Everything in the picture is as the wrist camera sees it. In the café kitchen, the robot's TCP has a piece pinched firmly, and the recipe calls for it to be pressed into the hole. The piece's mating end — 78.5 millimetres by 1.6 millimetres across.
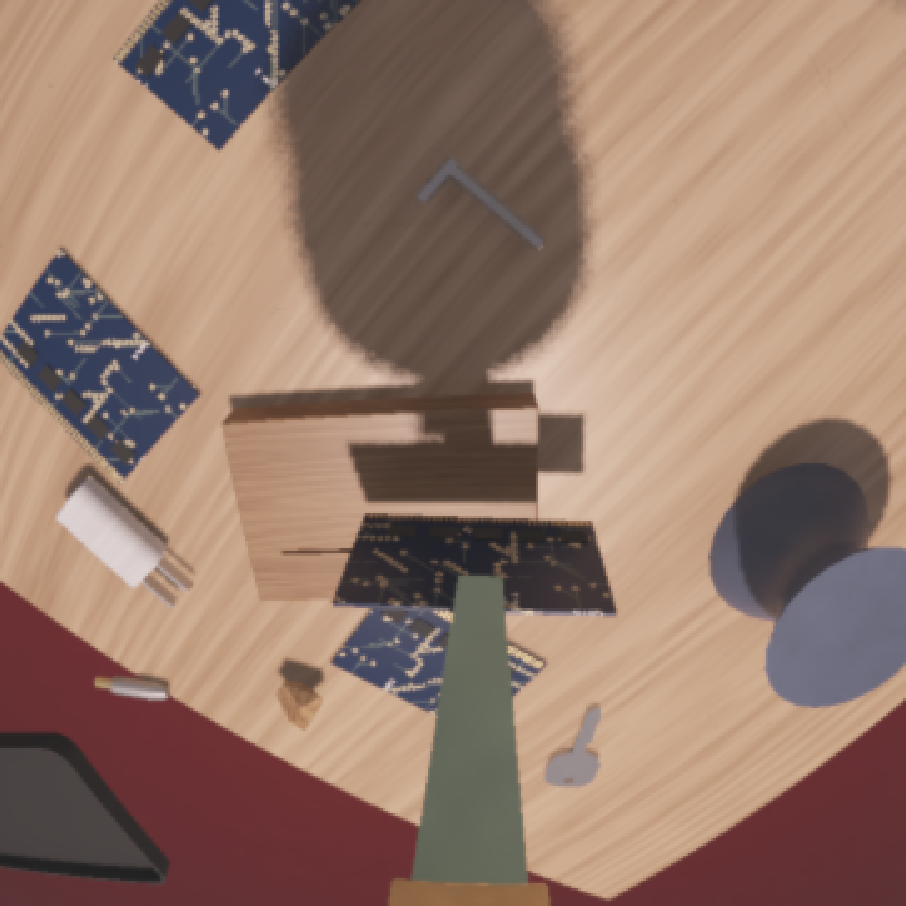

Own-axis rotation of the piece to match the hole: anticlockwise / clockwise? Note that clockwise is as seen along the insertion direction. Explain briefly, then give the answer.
Across its leading end, its midline runs from [370, 514] to [586, 522]
Matched to the hole, that would run from [370, 520] to [587, 516]
So it's rolled about 3° clockwise
Final answer: anticlockwise

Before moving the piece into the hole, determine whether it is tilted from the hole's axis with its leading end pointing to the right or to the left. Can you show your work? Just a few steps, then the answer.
Leading end at [478, 518]
30 mm back along its center line: [476, 563]
If it were straight, that would be at [480, 567]
The difference has a component of 4.7 px to the left
At about 3.28 px/mm, that's 4.7 / 3.28 = 1.4 mm
Its back end leans asin(1.4 / 30) = 3° that way, so its leading end points to the right
Final answer: right

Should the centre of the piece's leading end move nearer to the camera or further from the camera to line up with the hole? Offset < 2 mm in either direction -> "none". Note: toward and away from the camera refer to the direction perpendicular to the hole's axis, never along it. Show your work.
Leading end at [478, 518], hole at [384, 549]
Gap along the axis ≈ 7.7 mm
Pushed straight in, it lands at [478, 507]
Its miss has a component of 48.9 px nearer to the camera
Scale that way ≈ 2.39 px/mm
Offset = 48.9 / 2.39 = 20.5 mm
Final answer: further

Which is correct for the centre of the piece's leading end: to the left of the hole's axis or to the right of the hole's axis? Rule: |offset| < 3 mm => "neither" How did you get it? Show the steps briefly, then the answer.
Leading end at [478, 518], hole at [384, 549]
Gap along the axis ≈ 7.7 mm
Pushed straight in, it lands at [478, 507]
Its miss has a component of 90.3 px to the right
Scale that way ≈ 2.78 px/mm
Offset = 90.3 / 2.78 = 32.5 mm
Final answer: right

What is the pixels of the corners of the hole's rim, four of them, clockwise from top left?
[284, 550], [487, 543], [487, 548], [285, 554]

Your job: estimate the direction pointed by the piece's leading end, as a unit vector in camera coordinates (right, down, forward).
[0.01, -0.44, 0.90]
